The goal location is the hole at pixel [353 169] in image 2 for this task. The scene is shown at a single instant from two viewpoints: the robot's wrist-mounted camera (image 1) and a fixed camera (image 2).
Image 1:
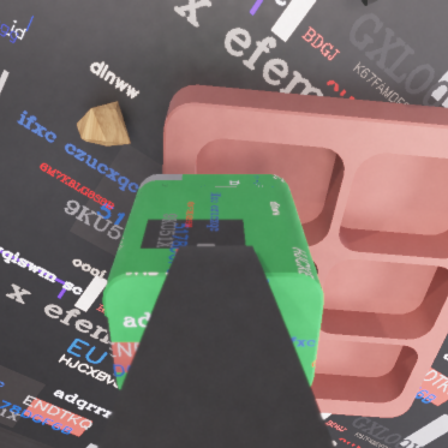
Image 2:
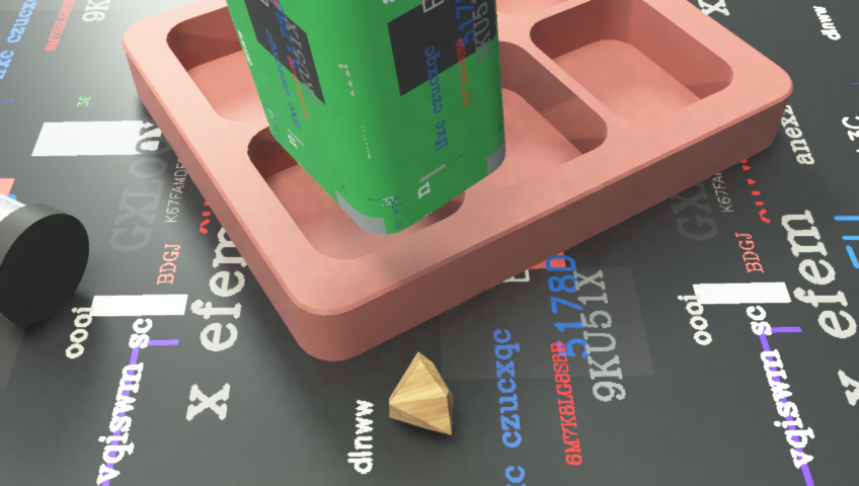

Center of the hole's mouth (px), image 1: (265, 196)
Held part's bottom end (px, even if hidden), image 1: (214, 227)
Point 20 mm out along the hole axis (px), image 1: (268, 224)
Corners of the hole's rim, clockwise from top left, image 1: (197, 136), (350, 149), (324, 249), (190, 238)
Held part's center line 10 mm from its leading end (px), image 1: (214, 240)
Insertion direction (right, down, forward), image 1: [0.02, -0.64, 0.77]
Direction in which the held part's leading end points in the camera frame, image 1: [0.00, -0.54, 0.84]
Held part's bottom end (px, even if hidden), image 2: (385, 140)
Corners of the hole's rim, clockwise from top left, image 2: (235, 139), (373, 85), (480, 202), (330, 271)
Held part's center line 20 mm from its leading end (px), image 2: (371, 73)
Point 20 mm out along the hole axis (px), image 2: (348, 111)
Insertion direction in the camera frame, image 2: [0.00, 0.66, 0.75]
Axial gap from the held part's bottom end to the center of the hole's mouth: 25.3 mm
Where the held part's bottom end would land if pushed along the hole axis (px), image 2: (388, 215)
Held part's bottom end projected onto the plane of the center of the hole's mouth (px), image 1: (215, 191)

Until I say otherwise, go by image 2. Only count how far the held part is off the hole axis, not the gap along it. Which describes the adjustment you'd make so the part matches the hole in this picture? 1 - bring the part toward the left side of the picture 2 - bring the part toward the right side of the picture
1

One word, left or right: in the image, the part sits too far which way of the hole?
right

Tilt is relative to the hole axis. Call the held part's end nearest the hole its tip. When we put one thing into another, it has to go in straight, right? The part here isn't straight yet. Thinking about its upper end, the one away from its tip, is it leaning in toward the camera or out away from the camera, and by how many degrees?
In toward the camera, 2.4 degrees.

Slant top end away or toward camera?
away

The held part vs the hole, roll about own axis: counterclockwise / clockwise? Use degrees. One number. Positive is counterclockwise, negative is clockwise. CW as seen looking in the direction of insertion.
4.8

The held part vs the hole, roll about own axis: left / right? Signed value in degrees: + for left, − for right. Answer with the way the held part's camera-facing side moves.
-4.8

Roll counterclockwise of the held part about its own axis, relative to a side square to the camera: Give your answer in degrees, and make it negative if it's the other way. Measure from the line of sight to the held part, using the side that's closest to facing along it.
26.8

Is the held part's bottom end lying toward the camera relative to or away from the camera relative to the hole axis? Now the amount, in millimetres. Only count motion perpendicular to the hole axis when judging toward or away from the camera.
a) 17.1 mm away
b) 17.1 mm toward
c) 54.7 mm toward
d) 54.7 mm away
b

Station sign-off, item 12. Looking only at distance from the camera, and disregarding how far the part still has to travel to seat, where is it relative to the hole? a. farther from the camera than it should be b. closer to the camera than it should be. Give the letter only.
b
